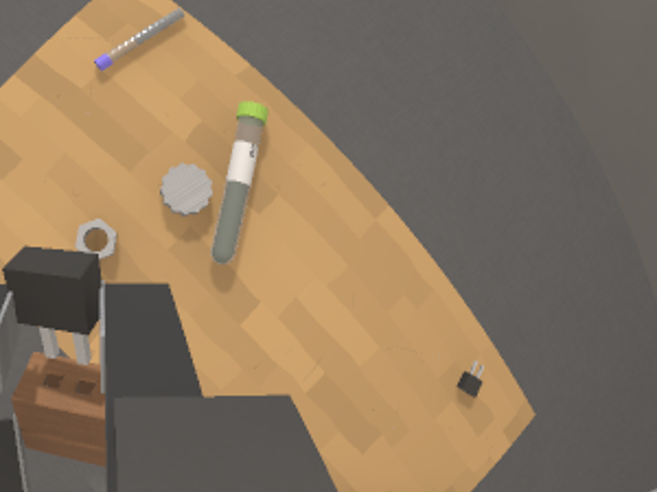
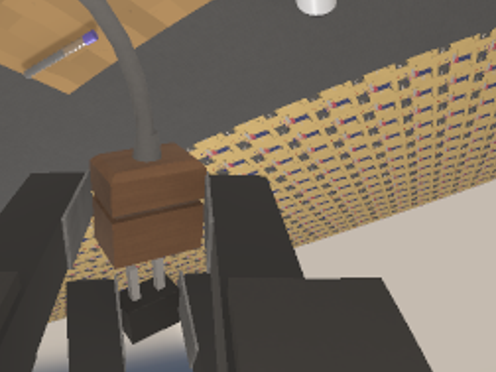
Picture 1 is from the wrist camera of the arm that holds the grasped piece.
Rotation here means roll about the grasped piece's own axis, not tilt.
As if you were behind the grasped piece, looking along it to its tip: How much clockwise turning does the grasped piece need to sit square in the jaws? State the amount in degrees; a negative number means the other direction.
-22

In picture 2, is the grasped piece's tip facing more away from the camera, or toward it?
Toward

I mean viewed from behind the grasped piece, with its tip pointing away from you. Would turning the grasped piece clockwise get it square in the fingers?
No

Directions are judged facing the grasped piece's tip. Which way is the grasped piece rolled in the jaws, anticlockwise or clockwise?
Anticlockwise
